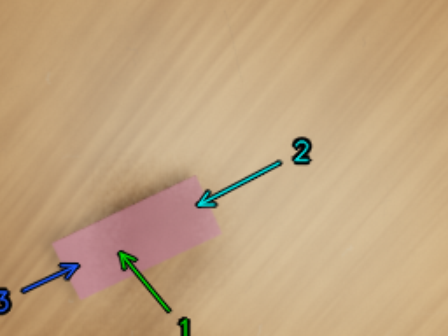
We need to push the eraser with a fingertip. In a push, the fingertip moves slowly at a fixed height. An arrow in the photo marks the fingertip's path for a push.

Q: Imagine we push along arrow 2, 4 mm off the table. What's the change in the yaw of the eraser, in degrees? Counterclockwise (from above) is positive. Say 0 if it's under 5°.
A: 0

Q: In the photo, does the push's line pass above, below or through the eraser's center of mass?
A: Through it

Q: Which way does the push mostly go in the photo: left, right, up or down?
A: left

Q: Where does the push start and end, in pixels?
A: From (279, 162) to (198, 204)
